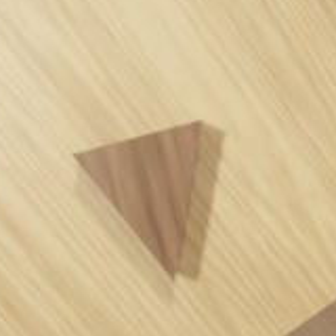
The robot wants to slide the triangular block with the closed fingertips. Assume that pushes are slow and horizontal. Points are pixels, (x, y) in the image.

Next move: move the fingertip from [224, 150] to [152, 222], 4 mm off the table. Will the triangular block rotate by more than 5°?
Yes.
